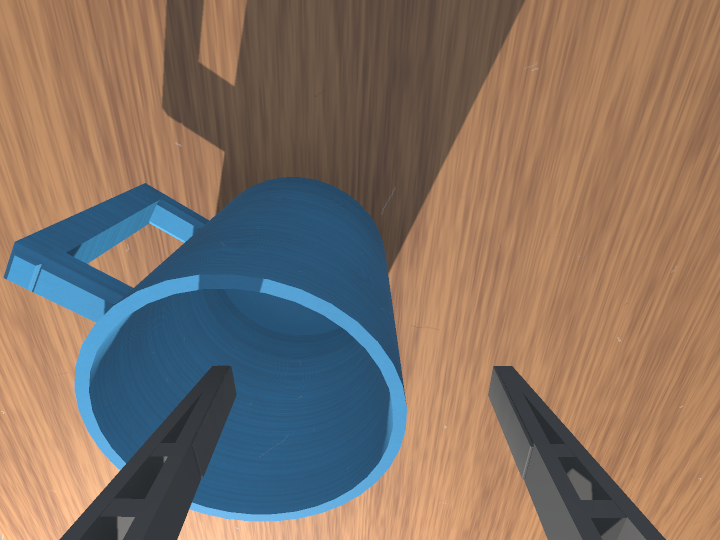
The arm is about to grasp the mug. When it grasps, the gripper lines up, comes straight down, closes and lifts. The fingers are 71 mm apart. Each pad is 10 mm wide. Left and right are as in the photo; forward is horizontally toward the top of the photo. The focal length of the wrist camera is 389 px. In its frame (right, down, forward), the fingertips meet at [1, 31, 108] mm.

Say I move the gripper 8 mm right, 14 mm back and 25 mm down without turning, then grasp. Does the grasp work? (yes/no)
yes

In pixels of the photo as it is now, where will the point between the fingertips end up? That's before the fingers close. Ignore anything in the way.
[385, 364]

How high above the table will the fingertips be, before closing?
63 mm

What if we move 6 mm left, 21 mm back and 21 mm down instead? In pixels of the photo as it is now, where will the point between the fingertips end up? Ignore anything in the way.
[345, 385]

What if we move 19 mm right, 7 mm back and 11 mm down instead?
[424, 373]

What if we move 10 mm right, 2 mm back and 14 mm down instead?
[394, 355]

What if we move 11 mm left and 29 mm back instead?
[326, 452]

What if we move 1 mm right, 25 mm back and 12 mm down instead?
[365, 413]

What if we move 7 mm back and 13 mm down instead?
[362, 369]

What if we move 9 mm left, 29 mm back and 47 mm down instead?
[339, 357]

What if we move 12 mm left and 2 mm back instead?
[320, 385]
